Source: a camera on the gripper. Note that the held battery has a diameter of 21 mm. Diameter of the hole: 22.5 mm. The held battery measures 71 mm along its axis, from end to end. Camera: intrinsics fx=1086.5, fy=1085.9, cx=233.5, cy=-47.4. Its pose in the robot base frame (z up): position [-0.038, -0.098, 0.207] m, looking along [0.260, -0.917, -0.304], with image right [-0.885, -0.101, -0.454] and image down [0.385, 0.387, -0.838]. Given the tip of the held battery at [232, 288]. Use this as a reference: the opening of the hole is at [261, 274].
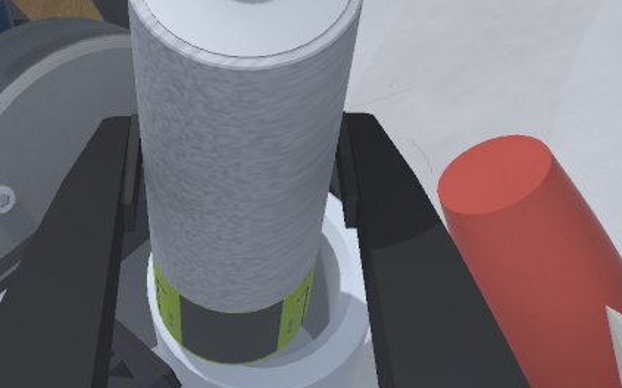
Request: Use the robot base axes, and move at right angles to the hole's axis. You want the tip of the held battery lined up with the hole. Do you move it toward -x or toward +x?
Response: -x
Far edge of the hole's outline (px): [260, 199]
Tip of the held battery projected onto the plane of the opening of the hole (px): [232, 296]

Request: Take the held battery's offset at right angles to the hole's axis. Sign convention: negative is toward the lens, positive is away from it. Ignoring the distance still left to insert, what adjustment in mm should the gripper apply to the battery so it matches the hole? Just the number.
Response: 3.3

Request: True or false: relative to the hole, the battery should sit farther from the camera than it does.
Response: True
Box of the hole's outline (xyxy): [181, 199, 340, 355]
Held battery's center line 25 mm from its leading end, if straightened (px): [230, 215]

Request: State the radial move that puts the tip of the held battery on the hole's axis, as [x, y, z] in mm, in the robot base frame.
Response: [-4.1, -3.2, -0.2]

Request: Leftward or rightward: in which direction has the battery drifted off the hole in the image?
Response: Leftward

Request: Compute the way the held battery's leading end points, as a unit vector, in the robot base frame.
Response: [0.46, -0.46, -0.76]

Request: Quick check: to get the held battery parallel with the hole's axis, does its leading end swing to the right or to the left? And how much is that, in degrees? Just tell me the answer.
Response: 2 degrees right
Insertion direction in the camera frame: [0.01, 0.60, 0.80]

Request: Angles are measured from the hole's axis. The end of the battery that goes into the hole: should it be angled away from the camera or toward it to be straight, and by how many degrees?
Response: Away from the camera, 3°
